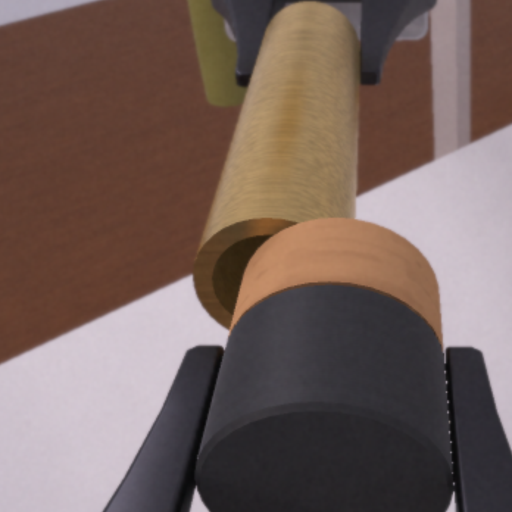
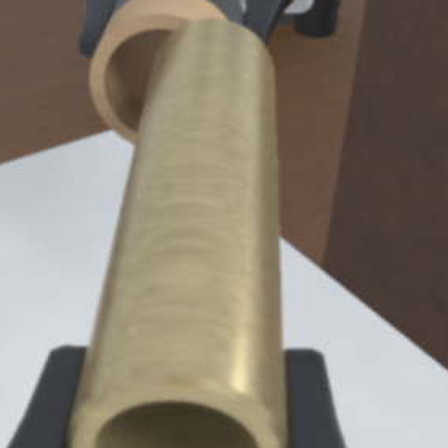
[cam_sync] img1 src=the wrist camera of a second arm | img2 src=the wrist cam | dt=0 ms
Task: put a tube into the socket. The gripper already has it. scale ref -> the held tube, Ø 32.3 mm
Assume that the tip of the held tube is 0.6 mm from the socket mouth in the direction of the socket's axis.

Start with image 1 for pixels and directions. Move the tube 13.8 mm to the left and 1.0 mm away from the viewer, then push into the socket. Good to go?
Not yet. That move goes the wrong way. Shift the tube 13.8 mm to the right and 1.0 mm away from the viewer. Then push it straight in.
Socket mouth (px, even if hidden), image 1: (340, 300)
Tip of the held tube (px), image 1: (273, 285)
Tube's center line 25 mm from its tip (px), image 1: (284, 216)
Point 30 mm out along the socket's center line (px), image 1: (347, 217)
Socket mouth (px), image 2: (164, 87)
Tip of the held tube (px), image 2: (213, 77)
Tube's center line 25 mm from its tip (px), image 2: (209, 122)
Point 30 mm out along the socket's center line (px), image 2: (149, 142)
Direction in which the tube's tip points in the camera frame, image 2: [0.02, -0.64, 0.77]
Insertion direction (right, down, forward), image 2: [0.04, -0.63, 0.78]
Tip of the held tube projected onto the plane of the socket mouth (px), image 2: (213, 76)
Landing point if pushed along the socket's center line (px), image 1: (273, 286)

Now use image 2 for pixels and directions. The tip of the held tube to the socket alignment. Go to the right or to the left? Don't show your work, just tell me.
Left

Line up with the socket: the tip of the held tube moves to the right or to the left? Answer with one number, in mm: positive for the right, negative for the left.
-12.3

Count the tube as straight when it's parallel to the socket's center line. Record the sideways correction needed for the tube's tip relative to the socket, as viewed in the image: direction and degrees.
Right, 2°

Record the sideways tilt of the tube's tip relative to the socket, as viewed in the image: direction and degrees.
Left, 2°
